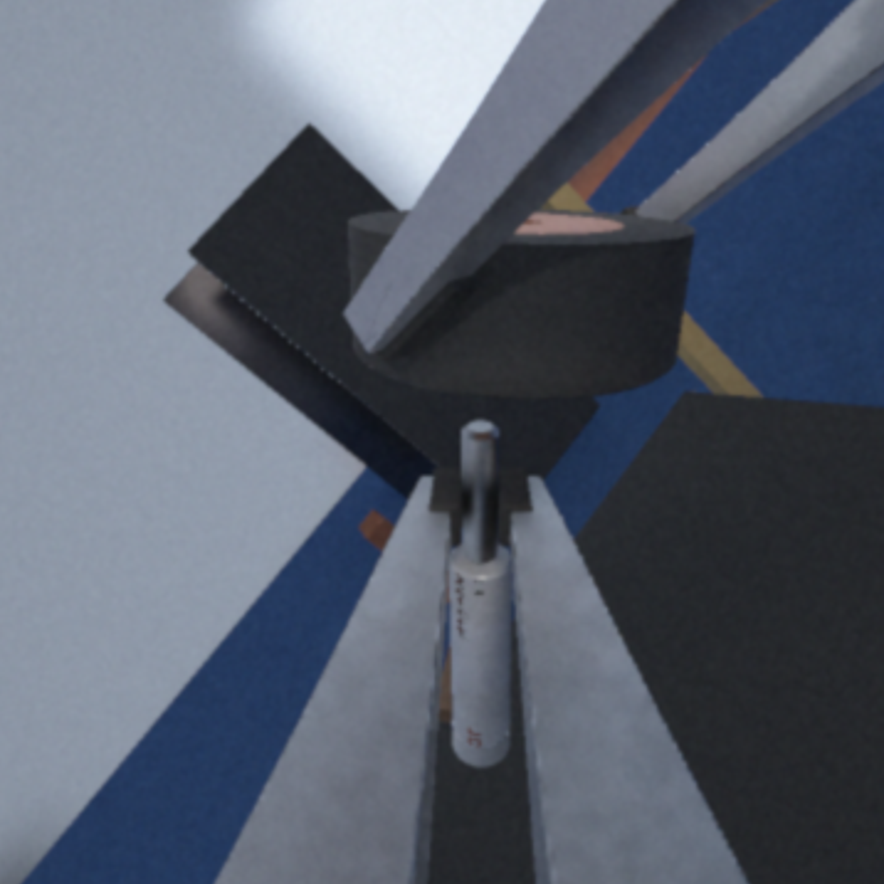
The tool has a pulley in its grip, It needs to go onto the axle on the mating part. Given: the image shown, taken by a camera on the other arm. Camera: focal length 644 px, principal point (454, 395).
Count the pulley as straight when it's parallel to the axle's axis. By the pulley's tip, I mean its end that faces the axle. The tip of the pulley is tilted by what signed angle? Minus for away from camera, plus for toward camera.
+2°
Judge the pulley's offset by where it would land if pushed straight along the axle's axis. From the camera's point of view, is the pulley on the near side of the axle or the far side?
The near side.
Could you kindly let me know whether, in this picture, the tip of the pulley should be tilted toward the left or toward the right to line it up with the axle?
The tip should be tilted toward the right.
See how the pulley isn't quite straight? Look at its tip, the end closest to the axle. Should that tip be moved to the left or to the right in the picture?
Right
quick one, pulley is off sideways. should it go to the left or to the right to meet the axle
to the left
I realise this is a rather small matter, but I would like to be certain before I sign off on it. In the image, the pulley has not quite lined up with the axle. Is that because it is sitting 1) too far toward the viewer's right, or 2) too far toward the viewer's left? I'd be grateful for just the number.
1
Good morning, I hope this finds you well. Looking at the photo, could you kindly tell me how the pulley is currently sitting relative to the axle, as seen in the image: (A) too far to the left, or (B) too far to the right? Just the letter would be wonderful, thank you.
B
